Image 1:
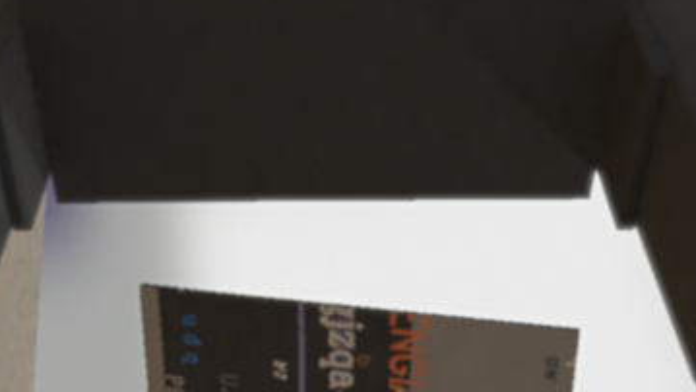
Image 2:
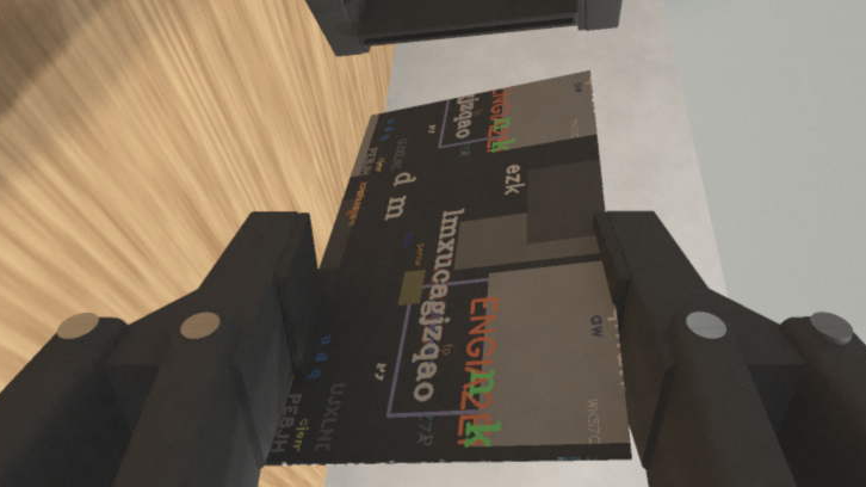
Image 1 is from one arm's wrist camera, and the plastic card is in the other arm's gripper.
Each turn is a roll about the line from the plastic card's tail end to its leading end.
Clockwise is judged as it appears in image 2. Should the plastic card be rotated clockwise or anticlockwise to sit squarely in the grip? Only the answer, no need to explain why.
Clockwise

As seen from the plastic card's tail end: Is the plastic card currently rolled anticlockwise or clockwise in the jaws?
Anticlockwise

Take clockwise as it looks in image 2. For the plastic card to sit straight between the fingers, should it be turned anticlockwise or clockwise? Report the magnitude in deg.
18° clockwise
